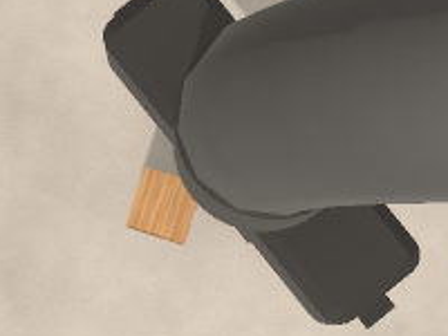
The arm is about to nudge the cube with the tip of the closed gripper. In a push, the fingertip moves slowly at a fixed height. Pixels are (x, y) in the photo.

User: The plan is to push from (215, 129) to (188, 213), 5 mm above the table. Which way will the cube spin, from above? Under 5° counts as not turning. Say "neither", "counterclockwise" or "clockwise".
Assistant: clockwise

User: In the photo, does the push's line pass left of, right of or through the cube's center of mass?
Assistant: Right of it

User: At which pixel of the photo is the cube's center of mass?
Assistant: (164, 206)
